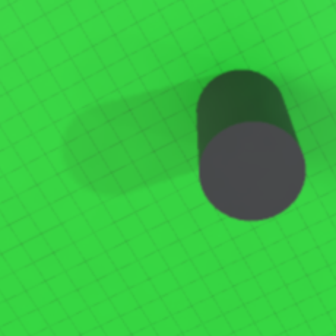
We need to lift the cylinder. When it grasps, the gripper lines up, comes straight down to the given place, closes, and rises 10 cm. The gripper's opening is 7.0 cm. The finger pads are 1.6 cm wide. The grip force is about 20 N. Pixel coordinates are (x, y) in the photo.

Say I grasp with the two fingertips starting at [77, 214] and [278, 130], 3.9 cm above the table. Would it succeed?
No.
